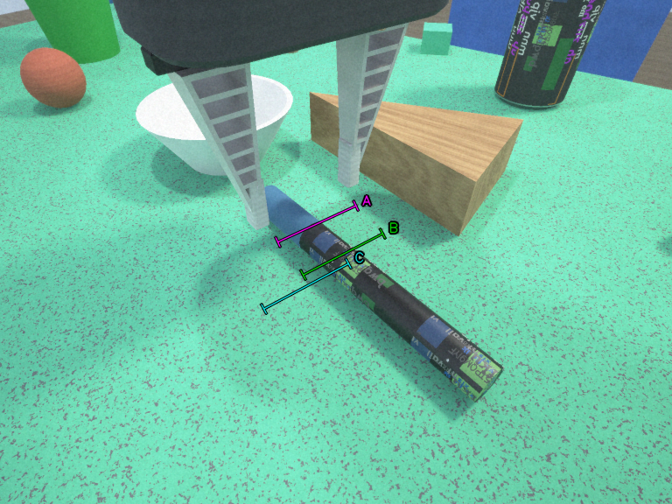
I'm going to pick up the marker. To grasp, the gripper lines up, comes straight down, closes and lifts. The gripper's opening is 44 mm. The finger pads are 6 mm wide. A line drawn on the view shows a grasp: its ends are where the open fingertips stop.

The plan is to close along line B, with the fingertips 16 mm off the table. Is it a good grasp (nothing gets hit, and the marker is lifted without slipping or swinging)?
No
